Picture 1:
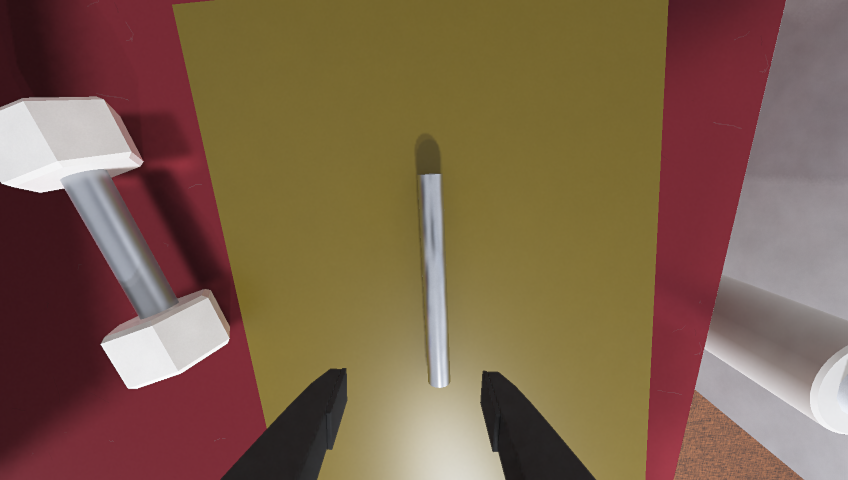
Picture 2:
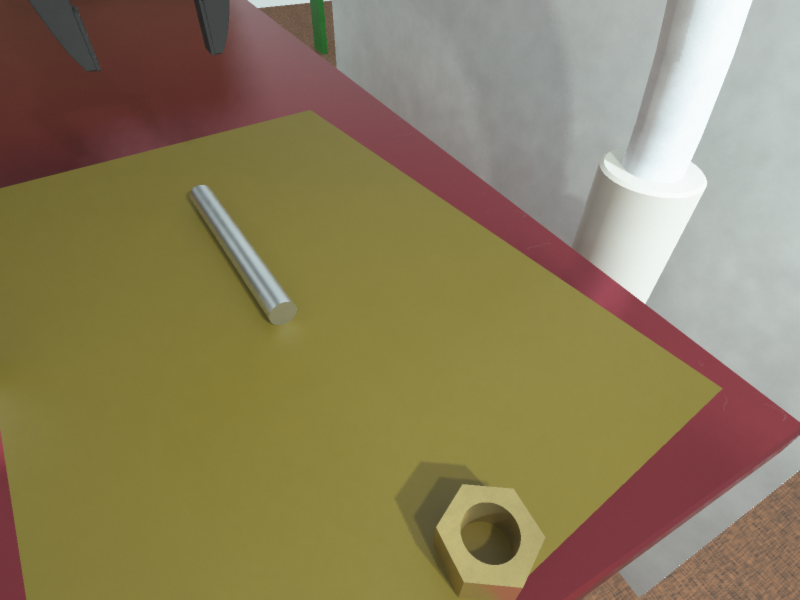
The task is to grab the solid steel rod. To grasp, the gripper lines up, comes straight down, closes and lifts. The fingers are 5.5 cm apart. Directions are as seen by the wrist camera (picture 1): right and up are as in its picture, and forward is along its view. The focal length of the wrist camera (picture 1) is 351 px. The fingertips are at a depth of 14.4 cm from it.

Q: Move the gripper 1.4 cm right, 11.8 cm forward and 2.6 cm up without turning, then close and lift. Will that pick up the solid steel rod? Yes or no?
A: No
